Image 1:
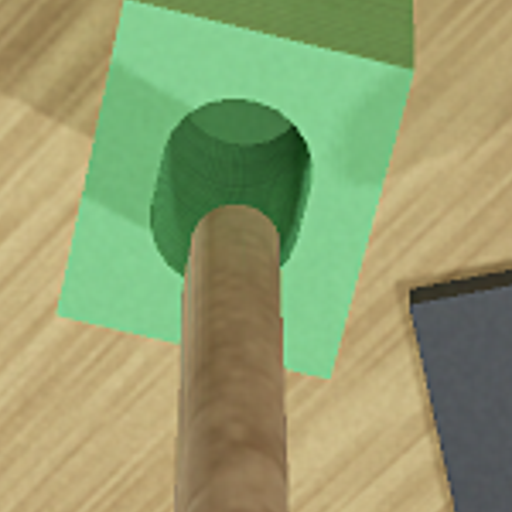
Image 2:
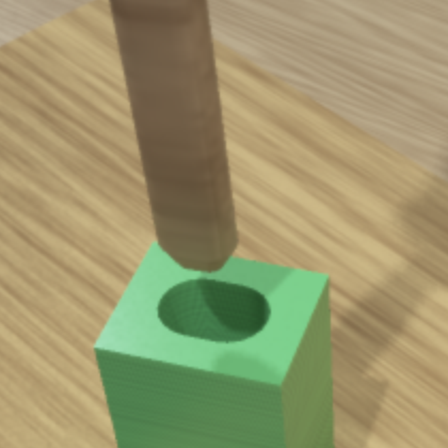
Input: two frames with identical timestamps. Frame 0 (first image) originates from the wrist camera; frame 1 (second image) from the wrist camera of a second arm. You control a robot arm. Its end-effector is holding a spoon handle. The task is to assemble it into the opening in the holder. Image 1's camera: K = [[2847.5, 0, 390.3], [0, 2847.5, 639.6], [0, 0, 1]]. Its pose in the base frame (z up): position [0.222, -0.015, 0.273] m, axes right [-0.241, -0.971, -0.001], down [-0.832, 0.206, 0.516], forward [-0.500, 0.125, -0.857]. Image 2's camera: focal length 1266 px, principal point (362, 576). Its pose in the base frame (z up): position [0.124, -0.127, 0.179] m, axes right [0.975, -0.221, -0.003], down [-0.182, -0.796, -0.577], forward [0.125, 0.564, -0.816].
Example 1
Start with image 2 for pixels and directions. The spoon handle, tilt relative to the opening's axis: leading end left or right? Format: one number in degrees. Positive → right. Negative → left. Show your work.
Leading end at (201, 260)
30 mm back along its center line: (172, 86)
If it were straight, that would be at (176, 79)
The difference has a component of 4.9 px left
At about 7.79 px/mm, that's 4.9 / 7.79 = 0.6 mm
Its rear end leans asin(0.6 / 30) = 1° that way, so its leading end points right
Answer: +1

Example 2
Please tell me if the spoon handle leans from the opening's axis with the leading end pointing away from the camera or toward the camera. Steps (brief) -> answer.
If it were straight, the spoon handle would be seen about 50° from end-on
It's seen about 47° from end-on
Its rear end leans 50 - 47 = 3° toward the camera, so its leading end points away from the camera
Answer: Away
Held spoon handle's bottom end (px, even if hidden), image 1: (230, 252)
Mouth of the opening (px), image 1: (230, 196)
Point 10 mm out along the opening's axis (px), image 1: (225, 241)
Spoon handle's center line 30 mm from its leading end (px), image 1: (230, 416)
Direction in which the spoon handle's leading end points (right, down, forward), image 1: [-0.05, -0.53, 0.85]
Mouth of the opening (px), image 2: (213, 310)
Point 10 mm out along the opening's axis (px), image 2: (207, 259)
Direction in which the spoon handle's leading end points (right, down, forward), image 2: [0.02, 0.54, 0.84]
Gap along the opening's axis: 10.2 mm
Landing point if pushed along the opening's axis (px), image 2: (208, 311)
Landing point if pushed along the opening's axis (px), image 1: (236, 205)

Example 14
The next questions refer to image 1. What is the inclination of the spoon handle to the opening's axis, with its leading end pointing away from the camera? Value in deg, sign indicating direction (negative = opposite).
0
